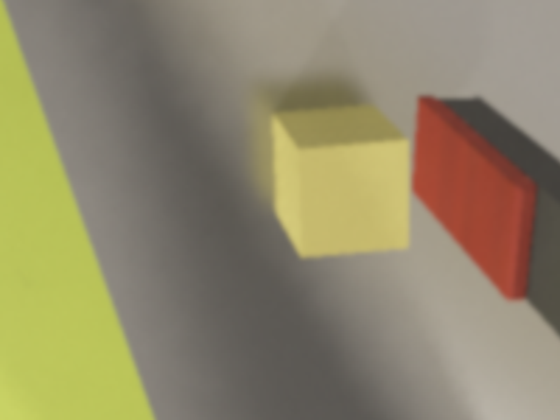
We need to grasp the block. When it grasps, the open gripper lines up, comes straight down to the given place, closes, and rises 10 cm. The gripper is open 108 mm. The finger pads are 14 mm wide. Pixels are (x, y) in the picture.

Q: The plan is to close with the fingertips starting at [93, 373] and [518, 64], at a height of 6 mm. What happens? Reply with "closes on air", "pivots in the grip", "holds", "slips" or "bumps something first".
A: holds
